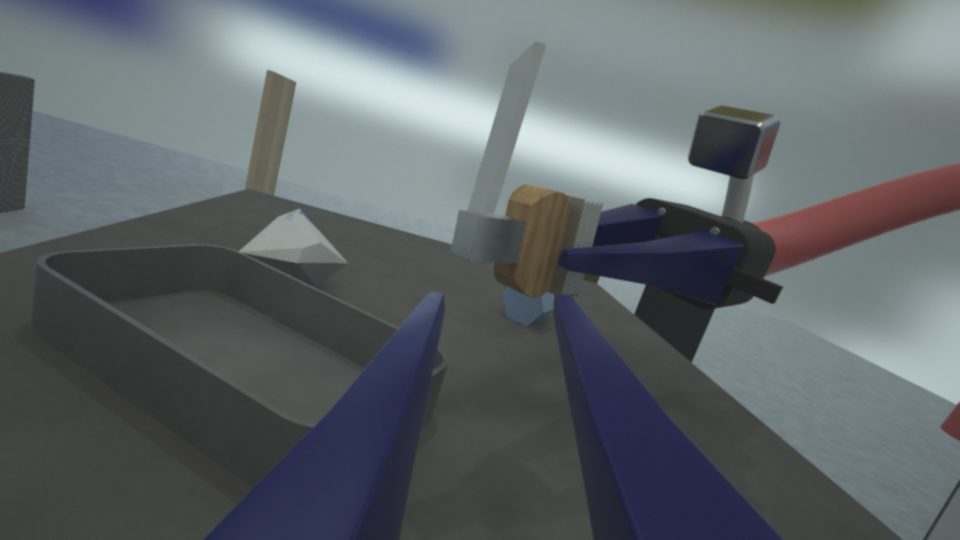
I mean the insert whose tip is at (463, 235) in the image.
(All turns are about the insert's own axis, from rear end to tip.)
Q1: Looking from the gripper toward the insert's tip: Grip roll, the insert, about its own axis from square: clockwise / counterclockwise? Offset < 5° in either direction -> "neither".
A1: Clockwise
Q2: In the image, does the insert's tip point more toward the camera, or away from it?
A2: Toward
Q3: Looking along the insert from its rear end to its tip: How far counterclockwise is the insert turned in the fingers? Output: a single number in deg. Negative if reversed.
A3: -7
